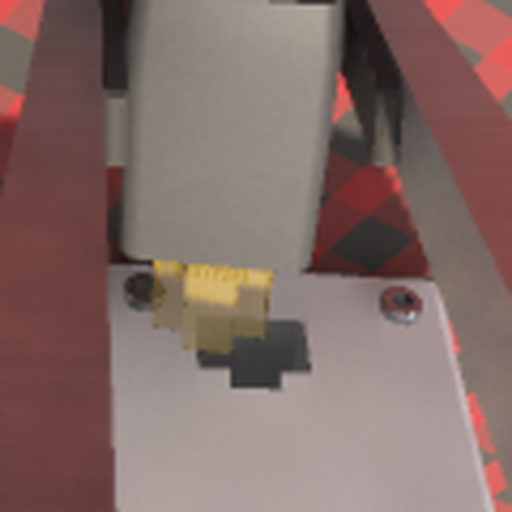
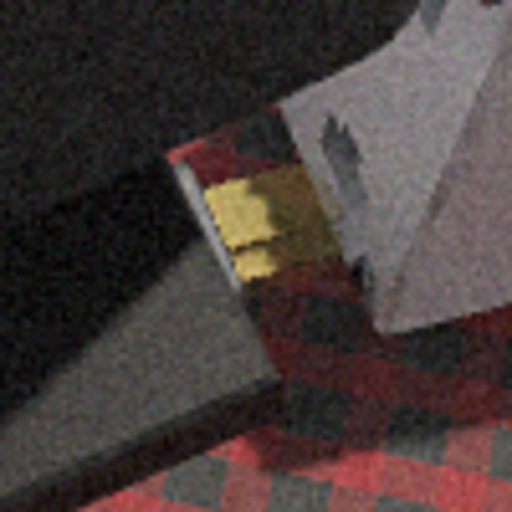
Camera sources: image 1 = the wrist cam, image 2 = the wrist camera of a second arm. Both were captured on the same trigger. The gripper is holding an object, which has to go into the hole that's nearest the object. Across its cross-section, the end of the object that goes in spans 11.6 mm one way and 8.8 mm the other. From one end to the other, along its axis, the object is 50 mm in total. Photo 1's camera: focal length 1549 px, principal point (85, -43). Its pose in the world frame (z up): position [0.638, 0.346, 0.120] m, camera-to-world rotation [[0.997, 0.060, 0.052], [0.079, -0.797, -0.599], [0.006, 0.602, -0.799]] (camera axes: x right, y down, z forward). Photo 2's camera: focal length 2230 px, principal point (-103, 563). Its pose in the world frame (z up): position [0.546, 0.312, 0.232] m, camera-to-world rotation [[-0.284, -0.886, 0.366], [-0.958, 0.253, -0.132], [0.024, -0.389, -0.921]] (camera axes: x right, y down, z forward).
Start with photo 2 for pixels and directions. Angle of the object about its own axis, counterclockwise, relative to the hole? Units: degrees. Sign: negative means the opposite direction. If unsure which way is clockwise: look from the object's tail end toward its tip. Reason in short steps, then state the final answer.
Across its tip, its midline runs from (300, 173) to (340, 261)
Matched to the hole, that would run from (299, 176) to (342, 258)
So it's rolled about 7° clockwise
Answer: -7
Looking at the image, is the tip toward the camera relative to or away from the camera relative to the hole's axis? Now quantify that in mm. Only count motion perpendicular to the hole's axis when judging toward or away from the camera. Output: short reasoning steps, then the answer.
Photo 2: tip at (320, 217), hole at (343, 168)
Photo 1: tip at (209, 307), hole at (252, 344)
Let g be the gap along the axis, d the offset away from photo 2's camera, and s the offset downward in photo 2
s ≈ 4.8 mm
In photo 2 it looks 3.7 mm out along the axis: 0.93 g + 0.36 d = 3.7
In photo 1 it looks 2.5 mm out along the axis: 0.65 g + 0.74 d + 0.17 s = 2.5
Solving: g = 4.7 mm, d = -1.8 mm
Answer: toward, 1.8 mm
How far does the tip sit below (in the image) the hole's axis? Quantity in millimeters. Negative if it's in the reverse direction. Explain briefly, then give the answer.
Tip at (320, 217), hole at (343, 168)
Gap along the axis ≈ 4.7 mm
Pushed straight in, it lands at (358, 207)
Its miss has a component of 42.2 px down in the image
Scale that way ≈ 8.72 px/mm
Offset = 42.2 / 8.72 = 4.8 mm
Answer: +4.8
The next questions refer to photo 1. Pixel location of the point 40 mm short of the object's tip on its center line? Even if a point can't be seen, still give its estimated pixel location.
(233, 31)
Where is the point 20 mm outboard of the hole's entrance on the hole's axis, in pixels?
(281, 212)
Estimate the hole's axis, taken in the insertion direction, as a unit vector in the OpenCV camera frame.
[-0.08, 0.80, 0.60]
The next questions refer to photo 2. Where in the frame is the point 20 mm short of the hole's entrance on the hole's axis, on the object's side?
(180, 207)
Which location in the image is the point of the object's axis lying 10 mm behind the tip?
(242, 239)
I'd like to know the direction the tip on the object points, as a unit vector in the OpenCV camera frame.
[0.93, -0.29, 0.23]
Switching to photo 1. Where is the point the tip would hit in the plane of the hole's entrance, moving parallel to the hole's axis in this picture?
(203, 337)
